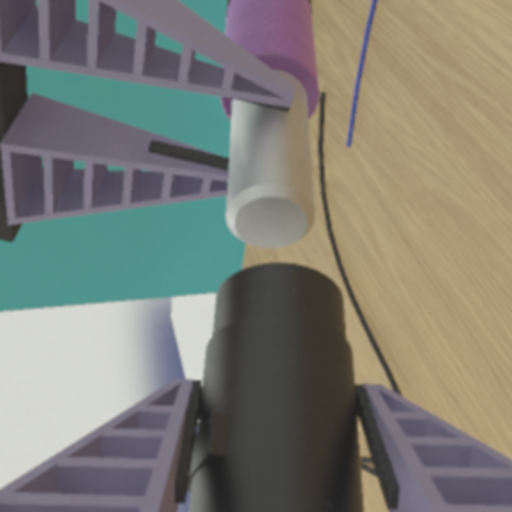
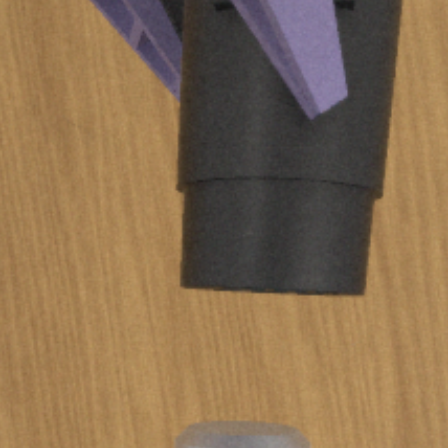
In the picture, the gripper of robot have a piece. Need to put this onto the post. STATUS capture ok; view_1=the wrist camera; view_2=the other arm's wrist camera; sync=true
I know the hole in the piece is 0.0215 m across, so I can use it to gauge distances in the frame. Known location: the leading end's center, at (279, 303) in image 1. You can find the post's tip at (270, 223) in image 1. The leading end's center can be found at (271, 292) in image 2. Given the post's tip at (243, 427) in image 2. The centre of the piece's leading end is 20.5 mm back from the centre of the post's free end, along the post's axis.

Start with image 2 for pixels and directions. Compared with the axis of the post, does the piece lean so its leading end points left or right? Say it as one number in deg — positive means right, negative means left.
-1
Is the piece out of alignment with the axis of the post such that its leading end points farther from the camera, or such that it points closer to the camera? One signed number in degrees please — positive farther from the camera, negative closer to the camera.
1
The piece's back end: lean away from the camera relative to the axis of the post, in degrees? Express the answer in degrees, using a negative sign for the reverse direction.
-1
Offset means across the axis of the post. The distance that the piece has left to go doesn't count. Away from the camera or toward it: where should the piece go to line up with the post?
Toward it
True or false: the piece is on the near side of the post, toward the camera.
False
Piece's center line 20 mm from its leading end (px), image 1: (278, 383)
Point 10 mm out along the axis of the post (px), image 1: (270, 255)
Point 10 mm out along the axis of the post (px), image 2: (245, 362)
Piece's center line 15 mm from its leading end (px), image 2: (278, 186)
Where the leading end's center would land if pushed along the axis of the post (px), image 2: (264, 426)
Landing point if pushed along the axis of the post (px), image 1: (278, 235)
